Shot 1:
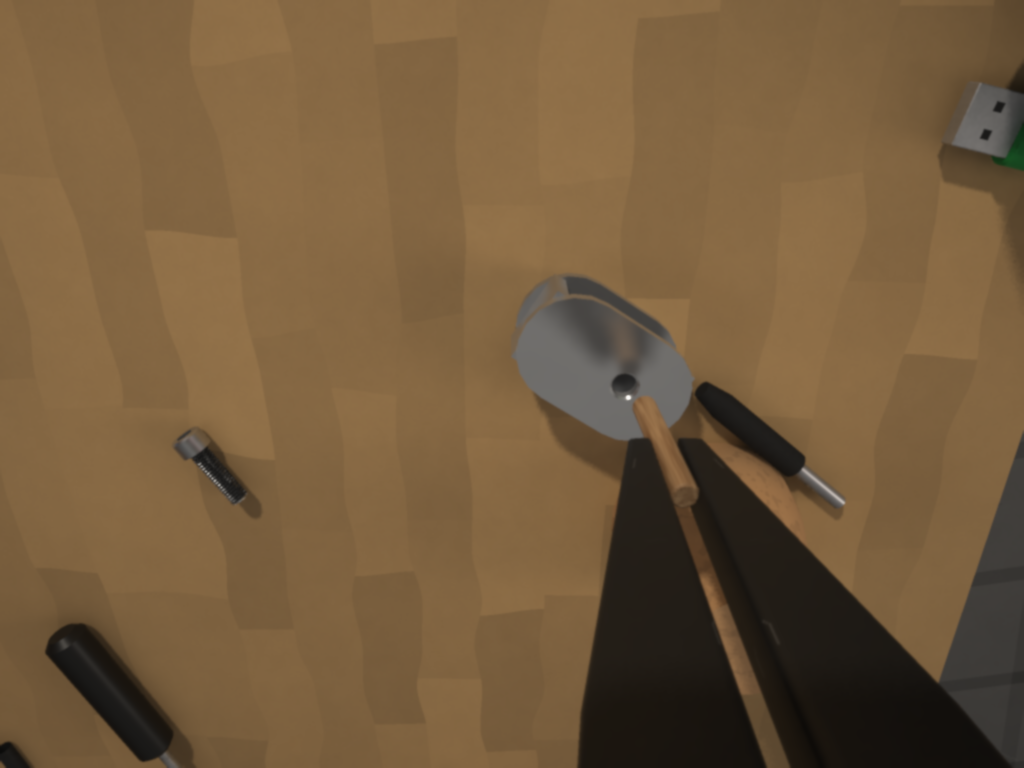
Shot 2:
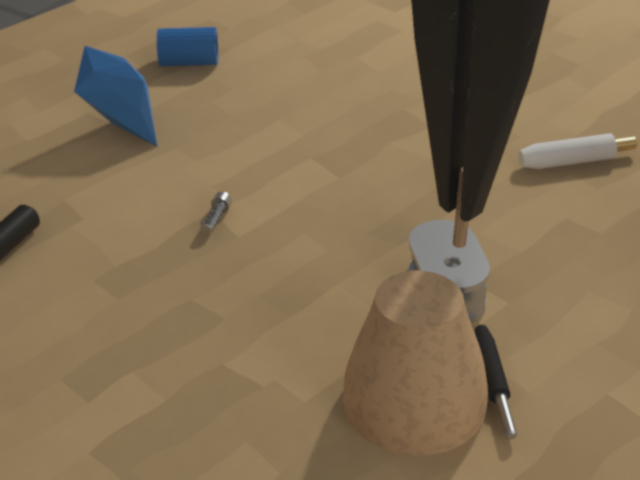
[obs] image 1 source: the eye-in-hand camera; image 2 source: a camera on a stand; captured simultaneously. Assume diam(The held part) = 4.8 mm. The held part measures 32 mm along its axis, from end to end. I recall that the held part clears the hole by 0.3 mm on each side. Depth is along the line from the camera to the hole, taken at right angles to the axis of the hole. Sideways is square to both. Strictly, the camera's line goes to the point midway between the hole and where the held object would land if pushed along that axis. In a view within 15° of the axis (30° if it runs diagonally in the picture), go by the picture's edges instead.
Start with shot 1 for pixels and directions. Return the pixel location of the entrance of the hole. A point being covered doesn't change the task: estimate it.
(624, 386)

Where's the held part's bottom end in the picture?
(643, 405)

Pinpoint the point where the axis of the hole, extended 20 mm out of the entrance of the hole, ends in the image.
(639, 431)

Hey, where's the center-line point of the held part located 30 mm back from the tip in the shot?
(681, 488)

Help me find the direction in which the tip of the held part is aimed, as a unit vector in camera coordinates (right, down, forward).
[-0.05, -0.43, 0.90]

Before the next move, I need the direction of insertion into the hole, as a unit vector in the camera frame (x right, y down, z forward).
[0.00, -0.43, 0.90]

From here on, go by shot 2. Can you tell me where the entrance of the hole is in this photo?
(452, 261)

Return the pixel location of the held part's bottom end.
(459, 244)

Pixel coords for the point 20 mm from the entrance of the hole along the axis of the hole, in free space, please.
(455, 216)

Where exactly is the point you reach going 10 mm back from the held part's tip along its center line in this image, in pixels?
(461, 222)

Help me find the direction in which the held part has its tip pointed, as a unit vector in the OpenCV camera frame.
[-0.01, 0.77, 0.64]

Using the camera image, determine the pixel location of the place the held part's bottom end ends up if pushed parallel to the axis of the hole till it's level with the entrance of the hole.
(457, 264)

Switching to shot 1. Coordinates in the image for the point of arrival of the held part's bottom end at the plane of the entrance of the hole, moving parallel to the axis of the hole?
(636, 386)

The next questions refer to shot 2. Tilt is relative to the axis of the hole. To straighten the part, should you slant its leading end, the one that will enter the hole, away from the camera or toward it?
toward

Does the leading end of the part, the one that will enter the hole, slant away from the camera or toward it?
away

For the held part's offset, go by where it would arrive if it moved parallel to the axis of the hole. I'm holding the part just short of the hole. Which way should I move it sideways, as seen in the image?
Left.

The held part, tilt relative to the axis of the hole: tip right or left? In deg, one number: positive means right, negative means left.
-2

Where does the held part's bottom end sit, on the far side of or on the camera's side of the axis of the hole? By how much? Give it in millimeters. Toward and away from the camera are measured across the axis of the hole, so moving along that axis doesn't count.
Camera's side, 2 mm
